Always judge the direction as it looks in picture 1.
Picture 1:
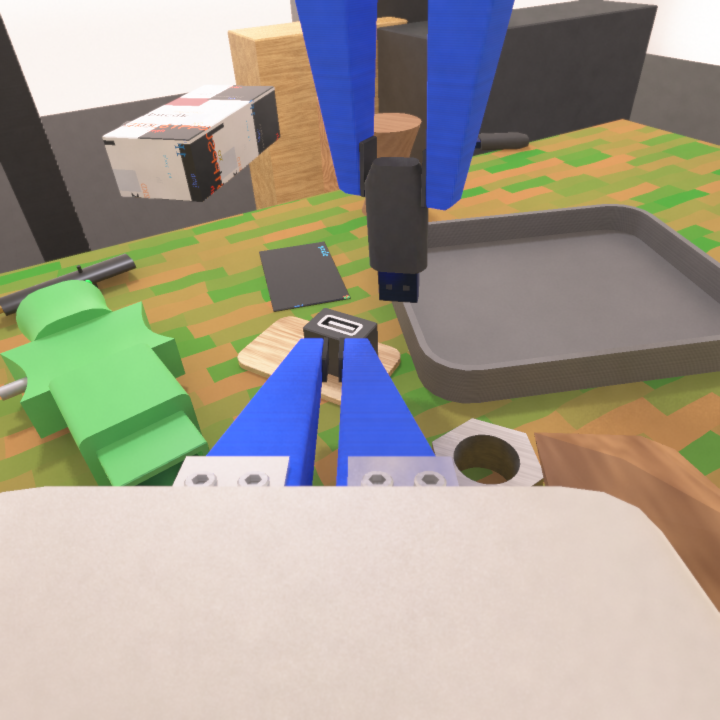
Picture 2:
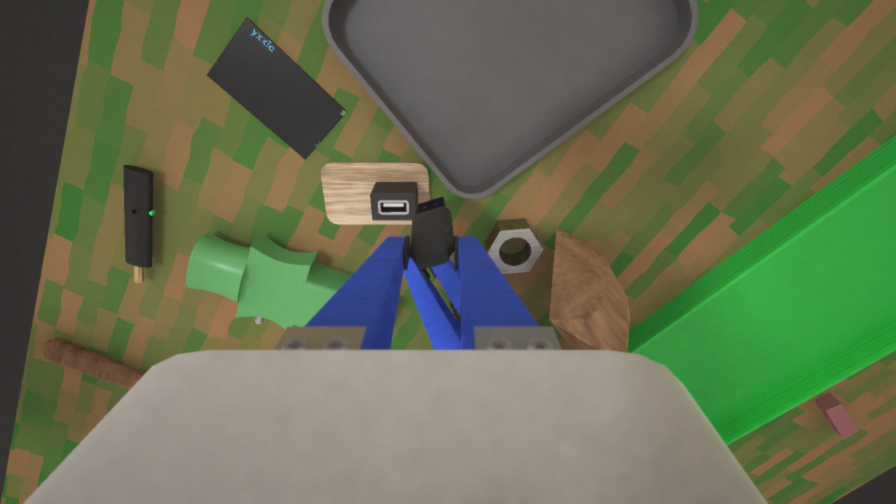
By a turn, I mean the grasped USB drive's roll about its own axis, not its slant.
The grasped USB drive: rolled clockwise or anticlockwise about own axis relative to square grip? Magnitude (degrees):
17.8° anticlockwise
